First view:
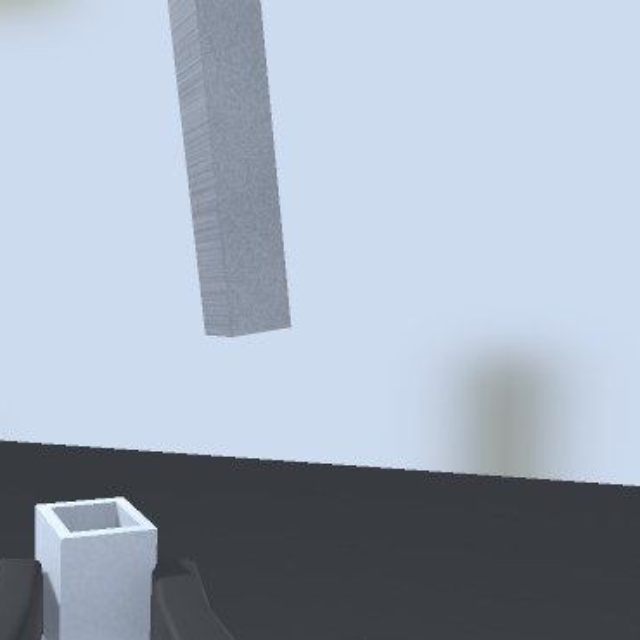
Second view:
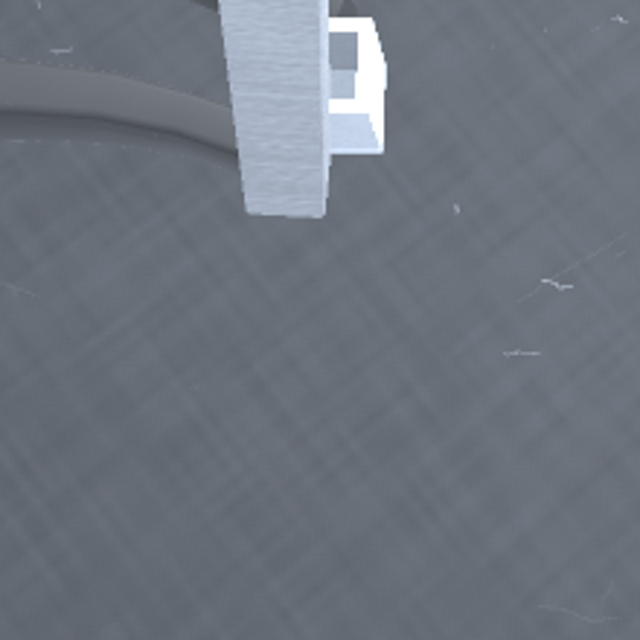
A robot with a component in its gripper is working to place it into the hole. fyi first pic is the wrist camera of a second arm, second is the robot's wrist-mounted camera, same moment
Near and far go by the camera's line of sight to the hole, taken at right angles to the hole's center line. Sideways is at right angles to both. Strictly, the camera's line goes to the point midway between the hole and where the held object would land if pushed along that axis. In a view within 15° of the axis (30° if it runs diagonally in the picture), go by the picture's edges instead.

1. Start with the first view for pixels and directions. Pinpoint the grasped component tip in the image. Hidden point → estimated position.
(247, 331)
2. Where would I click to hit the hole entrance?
(94, 516)
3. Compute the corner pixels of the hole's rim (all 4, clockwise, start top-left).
(50, 507), (116, 501), (140, 525), (70, 532)
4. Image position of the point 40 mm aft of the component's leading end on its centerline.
(218, 53)
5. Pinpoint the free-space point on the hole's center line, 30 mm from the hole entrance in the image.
(98, 315)
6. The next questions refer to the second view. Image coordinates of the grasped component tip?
(288, 178)
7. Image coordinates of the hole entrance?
(320, 64)
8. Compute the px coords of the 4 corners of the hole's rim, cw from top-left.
(286, 29), (358, 29), (356, 99), (282, 99)
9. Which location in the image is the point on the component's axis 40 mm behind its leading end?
(279, 43)
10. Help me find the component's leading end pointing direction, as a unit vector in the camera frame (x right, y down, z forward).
[-0.10, 0.48, 0.87]
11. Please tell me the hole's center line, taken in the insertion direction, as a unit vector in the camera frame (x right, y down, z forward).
[0.00, 0.36, 0.93]
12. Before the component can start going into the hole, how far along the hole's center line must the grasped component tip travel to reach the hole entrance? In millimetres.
27.4 mm
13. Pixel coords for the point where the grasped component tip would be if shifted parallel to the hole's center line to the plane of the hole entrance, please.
(314, 225)
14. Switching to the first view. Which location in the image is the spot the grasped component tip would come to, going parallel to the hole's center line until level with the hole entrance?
(236, 502)
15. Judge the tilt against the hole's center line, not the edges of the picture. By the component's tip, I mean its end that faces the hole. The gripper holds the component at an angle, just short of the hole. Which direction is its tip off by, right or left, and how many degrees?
Right, 9 degrees
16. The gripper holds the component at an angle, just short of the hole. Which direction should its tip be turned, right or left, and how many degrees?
Left, 9 degrees
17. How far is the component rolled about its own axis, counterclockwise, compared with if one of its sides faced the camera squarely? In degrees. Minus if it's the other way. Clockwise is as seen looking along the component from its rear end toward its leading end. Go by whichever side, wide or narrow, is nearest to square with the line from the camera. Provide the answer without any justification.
26
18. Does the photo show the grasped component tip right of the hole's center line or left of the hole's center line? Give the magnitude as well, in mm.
right, 21.7 mm
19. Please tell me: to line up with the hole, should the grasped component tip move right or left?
left
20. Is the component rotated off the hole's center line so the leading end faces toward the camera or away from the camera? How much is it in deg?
toward, 2°
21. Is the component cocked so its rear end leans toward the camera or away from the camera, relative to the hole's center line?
away
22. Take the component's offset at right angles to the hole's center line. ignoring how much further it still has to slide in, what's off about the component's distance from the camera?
it's too far
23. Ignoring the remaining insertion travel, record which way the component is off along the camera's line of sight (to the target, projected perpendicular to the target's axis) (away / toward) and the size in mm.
Away, 10.0 mm
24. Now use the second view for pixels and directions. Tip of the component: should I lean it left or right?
Right.
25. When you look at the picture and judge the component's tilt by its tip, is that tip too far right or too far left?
The tip is too far left.
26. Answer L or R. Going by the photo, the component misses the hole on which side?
L
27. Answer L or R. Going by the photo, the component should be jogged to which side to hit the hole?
R
